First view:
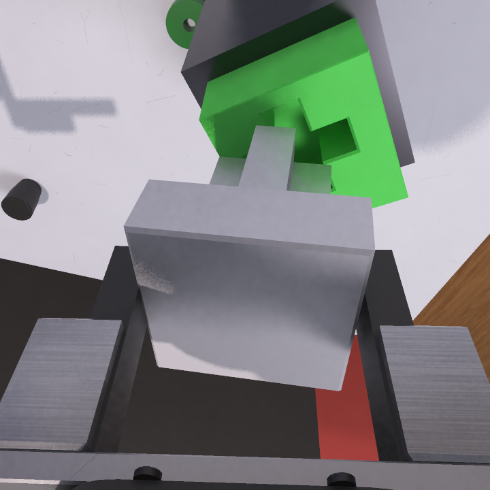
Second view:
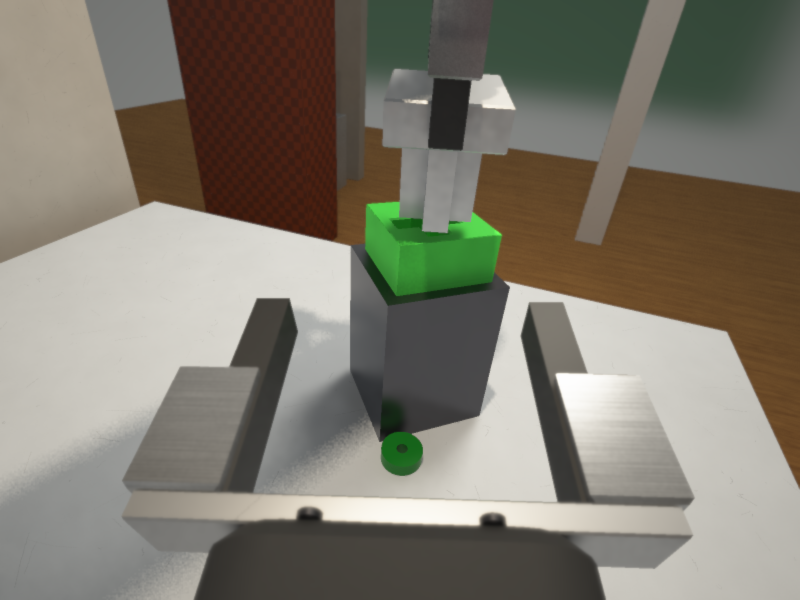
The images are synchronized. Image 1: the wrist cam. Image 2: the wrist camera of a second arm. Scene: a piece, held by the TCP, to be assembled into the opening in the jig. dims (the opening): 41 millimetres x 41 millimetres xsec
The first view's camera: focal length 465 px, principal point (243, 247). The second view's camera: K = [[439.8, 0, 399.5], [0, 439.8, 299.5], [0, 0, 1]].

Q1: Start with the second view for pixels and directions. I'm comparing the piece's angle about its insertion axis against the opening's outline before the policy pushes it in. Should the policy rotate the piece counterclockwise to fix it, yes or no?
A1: Yes.

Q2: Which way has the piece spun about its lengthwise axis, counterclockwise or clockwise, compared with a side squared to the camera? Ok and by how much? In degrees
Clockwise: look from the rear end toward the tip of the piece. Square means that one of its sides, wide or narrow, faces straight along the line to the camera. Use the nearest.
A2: 2.8 degrees counterclockwise

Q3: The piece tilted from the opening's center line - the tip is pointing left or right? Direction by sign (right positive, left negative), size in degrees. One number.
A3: 0.7

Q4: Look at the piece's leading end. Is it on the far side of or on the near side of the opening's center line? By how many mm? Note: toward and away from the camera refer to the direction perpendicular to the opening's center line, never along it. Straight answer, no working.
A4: 9.1 mm to the near side

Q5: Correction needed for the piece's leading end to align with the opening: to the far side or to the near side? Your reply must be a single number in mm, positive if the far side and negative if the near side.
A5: 9.1

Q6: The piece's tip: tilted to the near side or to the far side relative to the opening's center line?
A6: far side

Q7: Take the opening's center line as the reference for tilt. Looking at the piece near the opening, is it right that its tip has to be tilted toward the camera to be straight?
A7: Yes

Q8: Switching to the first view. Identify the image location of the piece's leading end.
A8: (274, 176)

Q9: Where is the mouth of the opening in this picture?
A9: (299, 154)

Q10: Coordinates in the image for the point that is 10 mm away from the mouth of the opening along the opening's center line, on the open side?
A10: (300, 169)

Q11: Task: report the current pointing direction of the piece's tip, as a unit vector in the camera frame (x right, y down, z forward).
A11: [0.16, -0.67, 0.73]

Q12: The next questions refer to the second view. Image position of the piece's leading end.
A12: (434, 213)

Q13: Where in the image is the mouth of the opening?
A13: (426, 220)

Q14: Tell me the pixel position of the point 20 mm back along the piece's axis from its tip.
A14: (438, 181)

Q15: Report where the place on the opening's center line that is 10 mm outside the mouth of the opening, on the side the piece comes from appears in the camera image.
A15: (427, 204)

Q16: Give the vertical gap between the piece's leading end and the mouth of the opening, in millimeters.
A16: 8.5

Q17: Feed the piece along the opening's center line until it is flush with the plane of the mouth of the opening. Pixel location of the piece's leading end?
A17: (433, 227)

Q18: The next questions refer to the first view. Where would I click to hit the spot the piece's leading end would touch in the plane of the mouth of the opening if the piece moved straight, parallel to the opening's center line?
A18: (273, 164)

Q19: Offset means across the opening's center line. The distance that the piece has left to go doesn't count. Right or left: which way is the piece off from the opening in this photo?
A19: It's off to the left.

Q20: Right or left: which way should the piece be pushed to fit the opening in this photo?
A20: It should be pushed to the right.
